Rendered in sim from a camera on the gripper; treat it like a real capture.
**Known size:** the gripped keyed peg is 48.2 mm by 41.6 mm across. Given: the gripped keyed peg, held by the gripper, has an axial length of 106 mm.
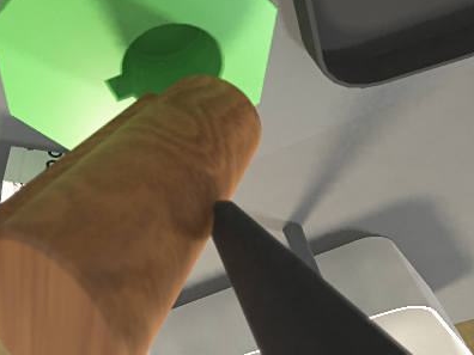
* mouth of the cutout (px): (171, 68)
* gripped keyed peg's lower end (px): (208, 122)
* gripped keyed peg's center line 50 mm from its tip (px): (155, 185)
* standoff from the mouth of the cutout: 20.1 mm
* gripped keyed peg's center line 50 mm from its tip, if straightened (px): (241, 232)
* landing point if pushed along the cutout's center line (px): (198, 91)
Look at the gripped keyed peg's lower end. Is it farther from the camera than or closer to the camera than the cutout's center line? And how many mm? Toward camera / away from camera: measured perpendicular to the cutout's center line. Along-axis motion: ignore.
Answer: farther, 16.3 mm
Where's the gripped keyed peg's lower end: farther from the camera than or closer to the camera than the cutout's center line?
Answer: farther
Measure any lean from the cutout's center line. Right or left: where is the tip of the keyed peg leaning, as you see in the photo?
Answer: right
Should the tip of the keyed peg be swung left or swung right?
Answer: It should be swung left.
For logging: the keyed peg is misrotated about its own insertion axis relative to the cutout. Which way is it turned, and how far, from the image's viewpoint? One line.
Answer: clockwise 27 degrees
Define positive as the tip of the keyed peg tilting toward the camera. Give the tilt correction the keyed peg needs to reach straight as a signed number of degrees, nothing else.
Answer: 25
